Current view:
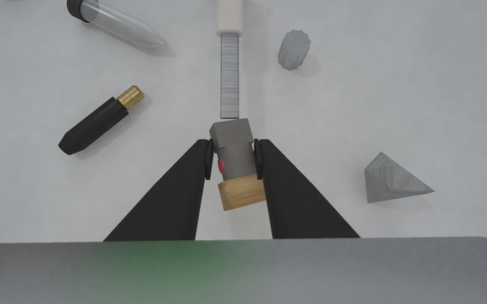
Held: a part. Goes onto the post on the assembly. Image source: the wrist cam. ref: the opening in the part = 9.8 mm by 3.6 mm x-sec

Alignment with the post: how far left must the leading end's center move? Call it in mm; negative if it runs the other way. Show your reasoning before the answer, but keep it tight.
Leading end at (228, 124), post at (229, 118)
Gap along the axis ≈ 2.5 mm
Pushed straight on, it lands at (228, 119)
Its miss has a component of 1.8 px left
Scale that way ≈ 2.02 px/mm
Offset = 1.8 / 2.02 = 0.9 mm
Answer: -0.9
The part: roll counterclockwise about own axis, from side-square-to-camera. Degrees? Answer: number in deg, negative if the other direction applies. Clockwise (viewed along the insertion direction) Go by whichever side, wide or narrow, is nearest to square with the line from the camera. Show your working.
Across its leading end, its midline runs from (210, 126) to (244, 121)
Square to the camera, that would run from (210, 128) to (245, 119)
So it's rolled about 19° clockwise
Answer: -19
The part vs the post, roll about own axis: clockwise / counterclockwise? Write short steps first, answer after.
Across its leading end, its midline runs from (210, 126) to (244, 121)
Matched to the post, that would run from (210, 128) to (245, 120)
So it's rolled about 17° clockwise
Answer: clockwise
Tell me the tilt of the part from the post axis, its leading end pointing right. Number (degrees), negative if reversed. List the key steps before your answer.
Leading end at (228, 124)
30 mm back along its center line: (242, 182)
If it were straight, that would be at (227, 184)
The difference has a component of 14.9 px right
At about 2.09 px/mm, that's 14.9 / 2.09 = 7.1 mm
Its rear end leans asin(7.1 / 30) = 14° that way, so its leading end points left
Answer: -14
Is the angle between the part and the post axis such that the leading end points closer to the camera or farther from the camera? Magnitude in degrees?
farther, 2°
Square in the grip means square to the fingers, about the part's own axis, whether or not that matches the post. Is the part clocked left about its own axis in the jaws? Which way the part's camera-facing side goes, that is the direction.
no
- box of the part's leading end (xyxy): [208, 117, 248, 130]
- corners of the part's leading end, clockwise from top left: (213, 122), (248, 117), (241, 125), (208, 130)
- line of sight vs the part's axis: 74°
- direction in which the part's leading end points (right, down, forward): [-0.25, -0.95, 0.17]
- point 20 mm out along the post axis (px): (229, 158)
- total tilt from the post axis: 14°
